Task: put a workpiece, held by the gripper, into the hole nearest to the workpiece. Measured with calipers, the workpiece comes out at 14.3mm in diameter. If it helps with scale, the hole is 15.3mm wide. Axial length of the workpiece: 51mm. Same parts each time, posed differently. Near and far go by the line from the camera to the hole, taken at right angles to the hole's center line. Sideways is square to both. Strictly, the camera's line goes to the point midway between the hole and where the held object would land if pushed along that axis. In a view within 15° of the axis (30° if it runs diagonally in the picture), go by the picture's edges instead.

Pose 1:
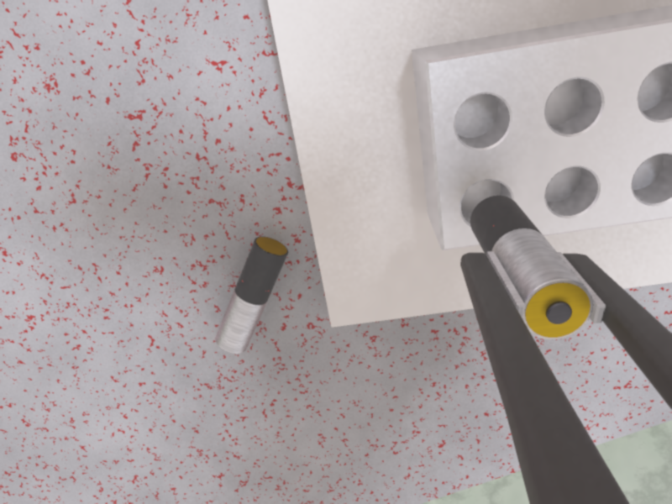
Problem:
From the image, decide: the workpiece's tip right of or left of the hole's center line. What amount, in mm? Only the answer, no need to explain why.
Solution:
left, 0.3 mm
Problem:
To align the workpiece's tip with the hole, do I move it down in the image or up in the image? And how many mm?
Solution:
0.0 mm
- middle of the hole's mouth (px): [486, 205]

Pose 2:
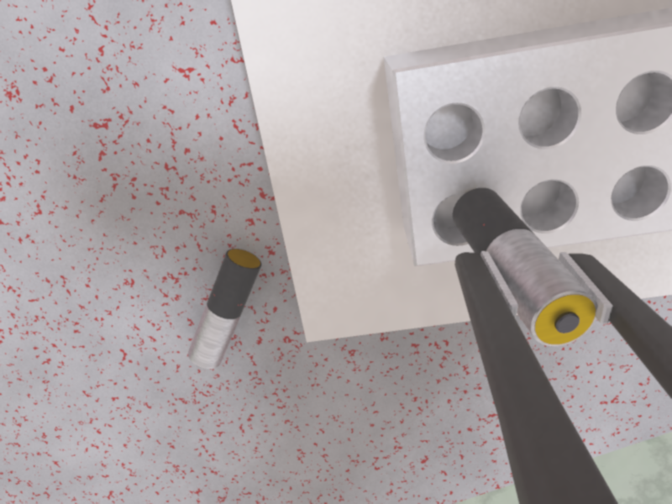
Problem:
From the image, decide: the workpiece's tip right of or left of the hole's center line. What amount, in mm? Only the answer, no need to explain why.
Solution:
right, 5.2 mm
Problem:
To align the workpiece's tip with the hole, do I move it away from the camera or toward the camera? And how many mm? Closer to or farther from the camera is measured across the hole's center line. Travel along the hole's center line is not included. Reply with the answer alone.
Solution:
away, 1.5 mm
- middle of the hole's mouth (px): [460, 220]
